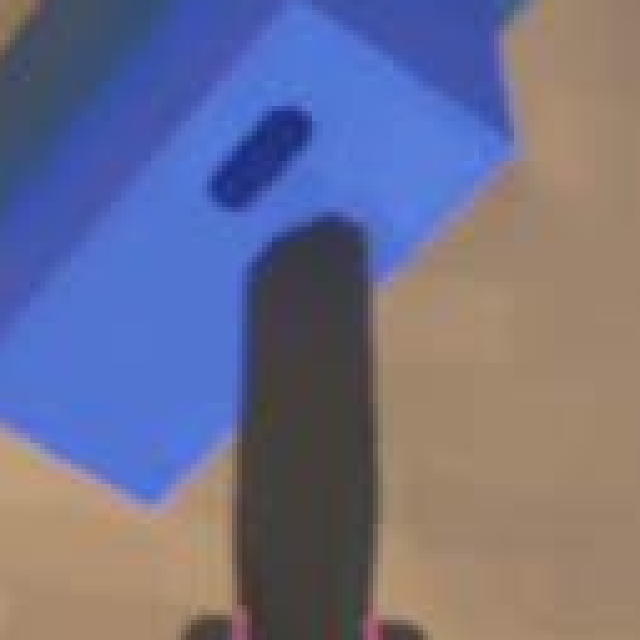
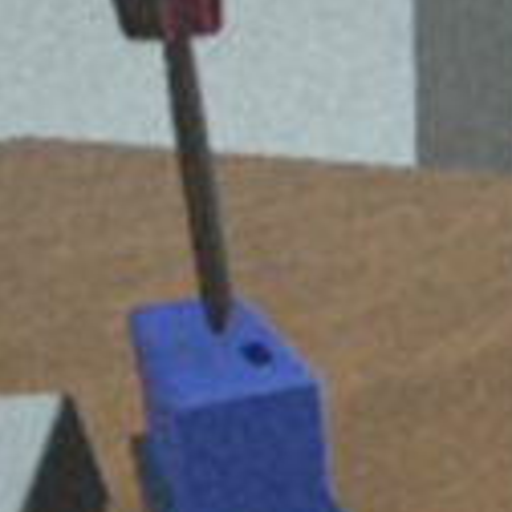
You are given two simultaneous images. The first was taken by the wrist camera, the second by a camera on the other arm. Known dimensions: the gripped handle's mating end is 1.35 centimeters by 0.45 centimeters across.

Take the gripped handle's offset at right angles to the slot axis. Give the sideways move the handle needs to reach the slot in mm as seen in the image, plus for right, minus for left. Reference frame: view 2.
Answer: +6.5 mm
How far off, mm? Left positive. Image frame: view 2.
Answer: 6.5 mm
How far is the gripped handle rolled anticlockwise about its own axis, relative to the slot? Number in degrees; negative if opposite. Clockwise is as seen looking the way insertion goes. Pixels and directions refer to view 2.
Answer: -23
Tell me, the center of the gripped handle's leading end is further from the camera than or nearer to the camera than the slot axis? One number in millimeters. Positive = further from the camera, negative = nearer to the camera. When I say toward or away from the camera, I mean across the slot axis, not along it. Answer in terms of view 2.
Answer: -0.6
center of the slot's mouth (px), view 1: x=260, y=159
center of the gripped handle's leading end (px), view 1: x=306, y=233
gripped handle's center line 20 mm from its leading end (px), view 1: x=305, y=364
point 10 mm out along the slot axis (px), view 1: x=258, y=216
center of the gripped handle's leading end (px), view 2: x=221, y=328
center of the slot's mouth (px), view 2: x=256, y=353
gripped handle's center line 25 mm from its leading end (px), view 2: x=201, y=201
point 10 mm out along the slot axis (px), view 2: x=250, y=307
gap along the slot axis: 6.5 mm
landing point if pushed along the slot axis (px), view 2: x=225, y=358
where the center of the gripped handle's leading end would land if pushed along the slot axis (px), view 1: x=306, y=196
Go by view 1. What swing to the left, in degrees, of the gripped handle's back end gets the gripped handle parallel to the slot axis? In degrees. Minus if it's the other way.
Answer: 0
